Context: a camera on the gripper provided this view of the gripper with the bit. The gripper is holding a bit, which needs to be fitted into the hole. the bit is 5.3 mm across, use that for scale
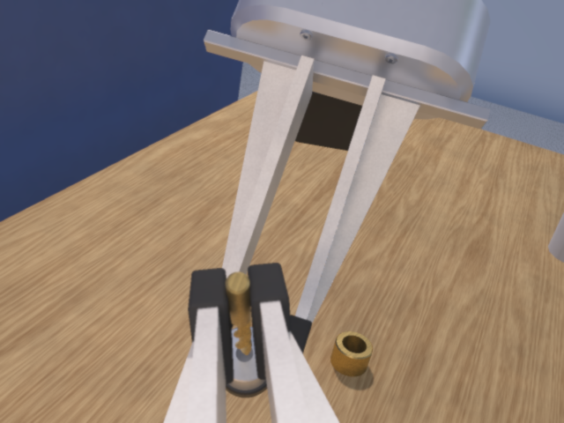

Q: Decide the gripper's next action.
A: It's lined up and straight, so guide it straight in.
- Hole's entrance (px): [244, 353]
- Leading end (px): [243, 347]
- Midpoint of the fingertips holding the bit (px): [239, 303]
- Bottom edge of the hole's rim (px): [244, 362]
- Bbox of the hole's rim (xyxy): [235, 344, 253, 362]
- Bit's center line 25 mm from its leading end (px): [241, 327]
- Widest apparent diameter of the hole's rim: 18 px
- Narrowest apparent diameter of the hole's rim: 17 px
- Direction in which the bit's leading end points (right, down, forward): [-0.04, 0.45, 0.89]
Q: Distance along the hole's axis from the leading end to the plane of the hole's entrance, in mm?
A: Hard to tell from nearly end-on: about 2 to 23 mm. A side view would settle it.
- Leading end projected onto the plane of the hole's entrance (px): [244, 353]
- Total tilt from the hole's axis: 0°
